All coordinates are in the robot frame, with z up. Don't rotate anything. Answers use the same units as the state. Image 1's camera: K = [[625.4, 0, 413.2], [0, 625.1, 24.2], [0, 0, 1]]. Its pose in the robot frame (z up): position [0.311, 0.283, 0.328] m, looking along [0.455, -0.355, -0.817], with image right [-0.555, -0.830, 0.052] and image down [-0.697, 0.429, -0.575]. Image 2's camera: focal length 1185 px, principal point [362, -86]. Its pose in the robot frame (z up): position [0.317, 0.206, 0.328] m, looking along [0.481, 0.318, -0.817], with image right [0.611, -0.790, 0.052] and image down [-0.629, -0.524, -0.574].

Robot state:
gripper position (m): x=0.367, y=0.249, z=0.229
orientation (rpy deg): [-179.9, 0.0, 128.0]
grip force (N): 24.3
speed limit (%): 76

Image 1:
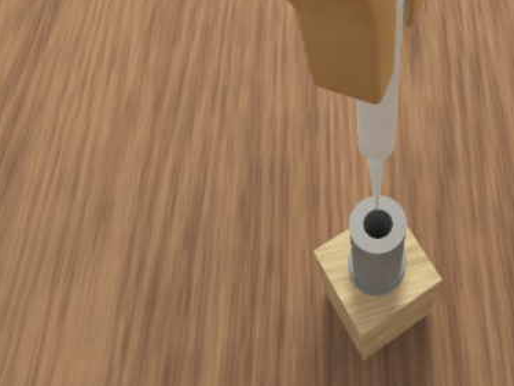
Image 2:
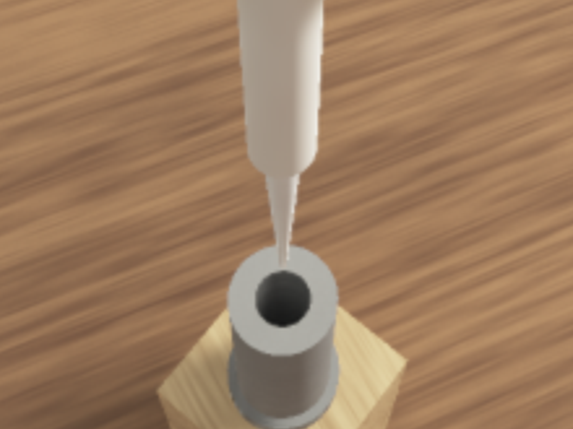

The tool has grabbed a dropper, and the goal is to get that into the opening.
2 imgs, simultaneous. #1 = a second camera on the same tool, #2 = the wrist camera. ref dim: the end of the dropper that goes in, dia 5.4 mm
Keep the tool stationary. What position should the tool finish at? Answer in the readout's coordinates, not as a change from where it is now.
x=0.367, y=0.249, z=0.229
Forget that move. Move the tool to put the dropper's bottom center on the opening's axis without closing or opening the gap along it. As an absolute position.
x=0.366, y=0.249, z=0.229
